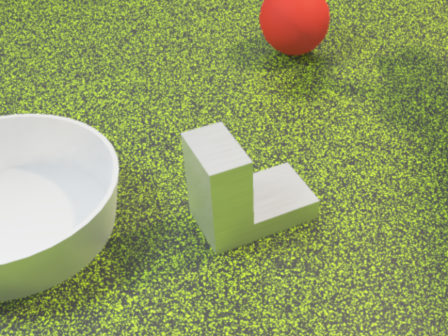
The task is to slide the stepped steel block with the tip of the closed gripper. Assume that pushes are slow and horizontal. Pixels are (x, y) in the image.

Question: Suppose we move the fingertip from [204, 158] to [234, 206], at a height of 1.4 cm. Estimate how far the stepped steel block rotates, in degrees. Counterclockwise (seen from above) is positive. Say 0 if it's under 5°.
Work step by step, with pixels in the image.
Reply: In the image, it goes mostly down.
The center of mass is at [235, 192]. Projected to the push's height, it's at [236, 207].
The push's line passes through the center of mass.
Pushing down, through the center of mass, slides it with almost no turn.
Answer: 0
